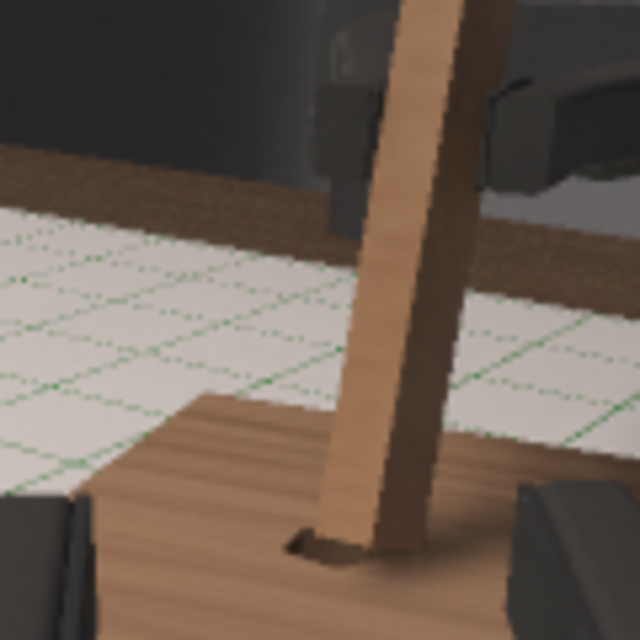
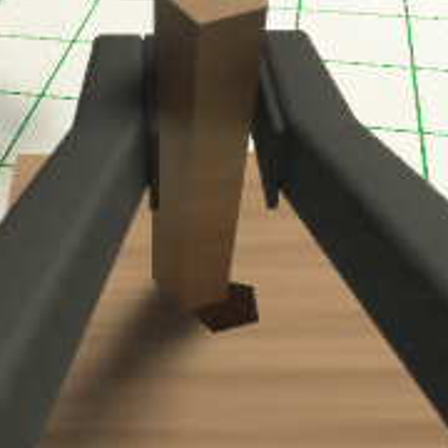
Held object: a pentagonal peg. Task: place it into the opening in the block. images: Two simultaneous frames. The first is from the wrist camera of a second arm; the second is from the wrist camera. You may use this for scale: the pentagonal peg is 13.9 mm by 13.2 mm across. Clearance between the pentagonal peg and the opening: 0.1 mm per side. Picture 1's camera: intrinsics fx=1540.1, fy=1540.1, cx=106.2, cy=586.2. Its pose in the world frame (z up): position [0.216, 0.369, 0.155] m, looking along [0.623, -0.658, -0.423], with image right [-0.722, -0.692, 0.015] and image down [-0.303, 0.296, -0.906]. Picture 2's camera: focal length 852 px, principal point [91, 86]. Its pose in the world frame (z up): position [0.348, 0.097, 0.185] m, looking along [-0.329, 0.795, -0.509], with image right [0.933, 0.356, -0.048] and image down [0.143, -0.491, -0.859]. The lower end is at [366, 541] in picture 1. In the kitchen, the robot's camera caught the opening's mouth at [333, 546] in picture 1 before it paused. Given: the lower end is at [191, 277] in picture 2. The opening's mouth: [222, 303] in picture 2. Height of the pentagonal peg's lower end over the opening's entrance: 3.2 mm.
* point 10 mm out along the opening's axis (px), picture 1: [339, 478]
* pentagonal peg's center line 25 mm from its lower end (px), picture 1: [398, 351]
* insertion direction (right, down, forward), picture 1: [-0.01, 0.91, 0.42]
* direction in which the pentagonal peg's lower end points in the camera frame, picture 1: [-0.14, 0.98, 0.14]
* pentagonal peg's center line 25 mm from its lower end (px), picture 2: [197, 201]
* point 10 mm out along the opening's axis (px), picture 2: [224, 262]
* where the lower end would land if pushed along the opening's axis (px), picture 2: [191, 290]
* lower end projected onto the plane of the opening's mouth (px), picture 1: [364, 563]

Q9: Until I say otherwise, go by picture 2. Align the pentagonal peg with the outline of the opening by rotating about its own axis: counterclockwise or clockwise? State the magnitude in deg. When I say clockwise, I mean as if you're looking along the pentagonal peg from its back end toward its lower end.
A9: 0.0 degrees

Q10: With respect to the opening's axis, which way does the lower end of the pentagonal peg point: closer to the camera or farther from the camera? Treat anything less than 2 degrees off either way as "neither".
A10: farther

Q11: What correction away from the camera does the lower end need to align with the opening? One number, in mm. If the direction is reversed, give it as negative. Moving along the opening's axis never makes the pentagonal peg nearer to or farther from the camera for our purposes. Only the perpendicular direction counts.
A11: -3

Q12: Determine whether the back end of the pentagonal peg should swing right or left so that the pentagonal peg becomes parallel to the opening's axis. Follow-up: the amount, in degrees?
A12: 2.1 degrees left

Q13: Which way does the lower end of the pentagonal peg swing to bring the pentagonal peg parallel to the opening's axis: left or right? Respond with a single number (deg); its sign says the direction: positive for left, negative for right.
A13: -2.1

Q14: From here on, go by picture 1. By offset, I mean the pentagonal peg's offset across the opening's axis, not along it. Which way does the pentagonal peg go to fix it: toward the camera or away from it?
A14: Away from the camera, 5 mm.
